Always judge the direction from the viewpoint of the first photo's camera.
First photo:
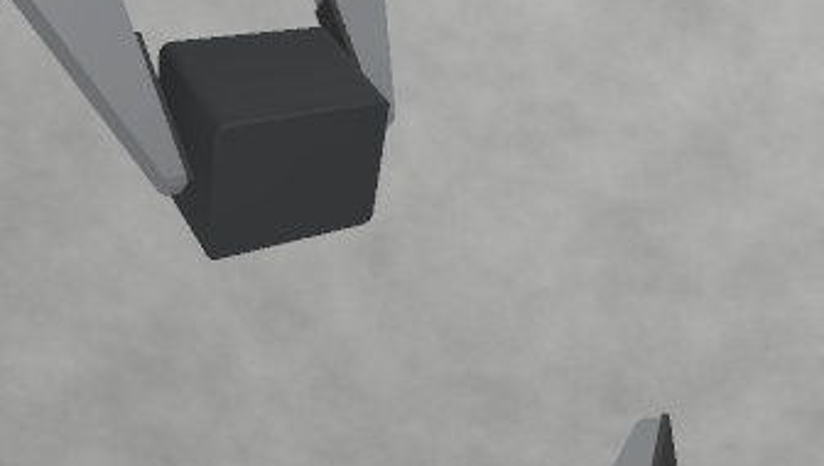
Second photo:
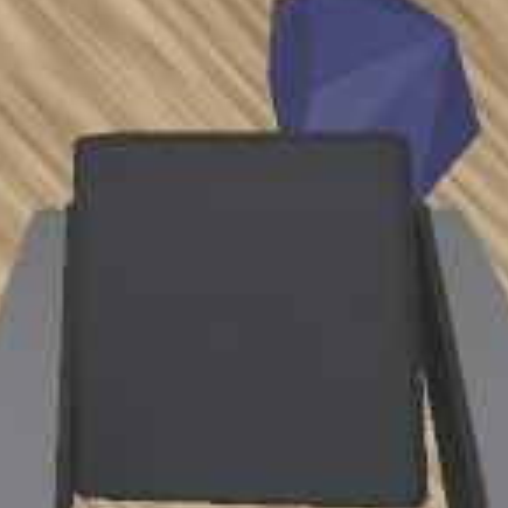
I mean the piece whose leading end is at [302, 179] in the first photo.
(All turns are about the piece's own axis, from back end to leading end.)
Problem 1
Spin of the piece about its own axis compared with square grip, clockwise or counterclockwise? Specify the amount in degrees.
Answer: 8° clockwise

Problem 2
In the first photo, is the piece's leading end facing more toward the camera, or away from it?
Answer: toward

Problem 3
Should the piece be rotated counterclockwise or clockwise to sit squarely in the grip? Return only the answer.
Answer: counterclockwise
